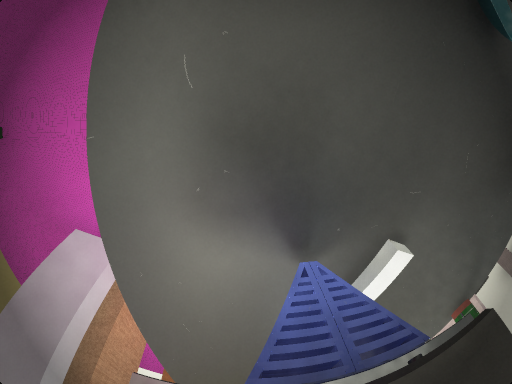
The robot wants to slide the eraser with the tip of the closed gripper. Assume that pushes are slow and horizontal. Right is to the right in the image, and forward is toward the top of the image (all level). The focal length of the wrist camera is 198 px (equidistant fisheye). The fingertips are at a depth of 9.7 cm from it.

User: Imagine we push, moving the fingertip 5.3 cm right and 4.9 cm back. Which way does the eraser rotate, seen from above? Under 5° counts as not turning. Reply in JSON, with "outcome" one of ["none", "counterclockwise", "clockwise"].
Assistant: {"outcome": "counterclockwise"}

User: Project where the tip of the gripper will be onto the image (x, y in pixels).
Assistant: [362, 304]

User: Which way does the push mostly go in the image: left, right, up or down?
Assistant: right

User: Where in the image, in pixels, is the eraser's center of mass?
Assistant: [377, 277]

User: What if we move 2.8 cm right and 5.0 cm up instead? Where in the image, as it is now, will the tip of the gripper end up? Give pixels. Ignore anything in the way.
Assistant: [393, 335]

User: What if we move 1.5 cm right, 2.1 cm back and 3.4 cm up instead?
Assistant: [342, 335]
